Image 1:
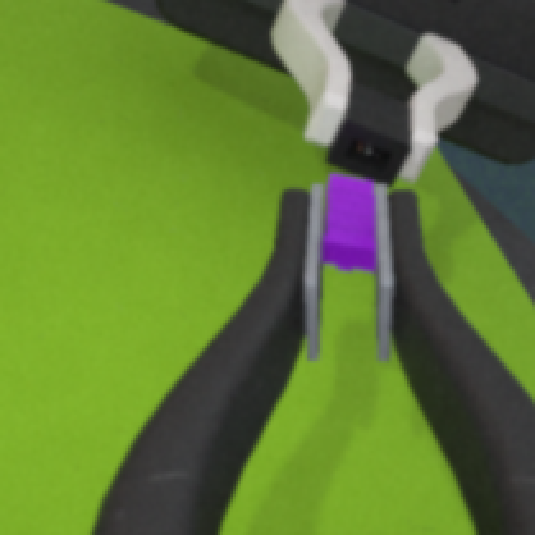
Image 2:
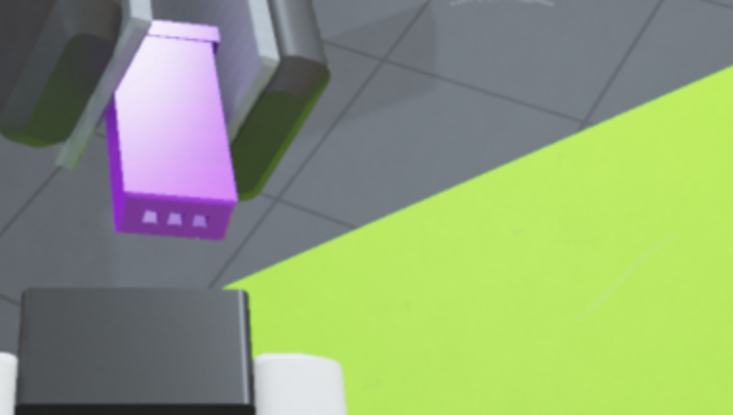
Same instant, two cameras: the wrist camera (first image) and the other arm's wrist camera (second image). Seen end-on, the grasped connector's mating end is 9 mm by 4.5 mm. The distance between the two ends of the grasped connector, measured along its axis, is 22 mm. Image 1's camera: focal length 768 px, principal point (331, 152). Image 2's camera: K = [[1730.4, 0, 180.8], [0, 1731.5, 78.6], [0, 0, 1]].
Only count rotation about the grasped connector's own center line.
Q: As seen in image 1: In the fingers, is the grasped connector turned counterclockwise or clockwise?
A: clockwise
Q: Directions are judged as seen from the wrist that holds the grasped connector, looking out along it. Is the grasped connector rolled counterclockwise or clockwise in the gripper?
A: clockwise
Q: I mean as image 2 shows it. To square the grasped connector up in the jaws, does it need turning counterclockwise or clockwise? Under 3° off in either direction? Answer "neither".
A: clockwise
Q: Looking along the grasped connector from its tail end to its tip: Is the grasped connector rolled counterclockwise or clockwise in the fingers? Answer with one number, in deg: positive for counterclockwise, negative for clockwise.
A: -13
